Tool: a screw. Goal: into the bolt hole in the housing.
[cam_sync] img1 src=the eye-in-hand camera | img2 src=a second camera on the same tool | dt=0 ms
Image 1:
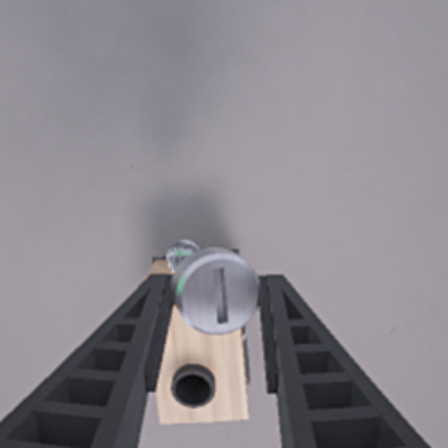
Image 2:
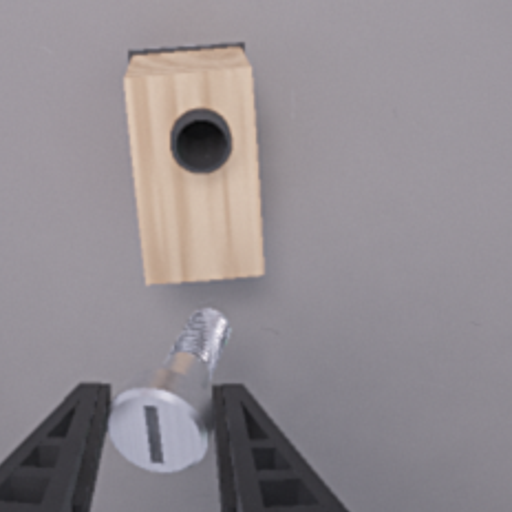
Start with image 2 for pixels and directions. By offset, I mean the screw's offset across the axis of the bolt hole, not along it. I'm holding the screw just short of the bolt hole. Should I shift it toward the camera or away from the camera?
I should shift it toward the camera.
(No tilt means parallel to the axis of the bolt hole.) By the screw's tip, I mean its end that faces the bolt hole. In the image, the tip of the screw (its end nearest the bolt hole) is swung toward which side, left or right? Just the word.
right
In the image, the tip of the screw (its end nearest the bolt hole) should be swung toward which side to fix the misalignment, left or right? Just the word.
left
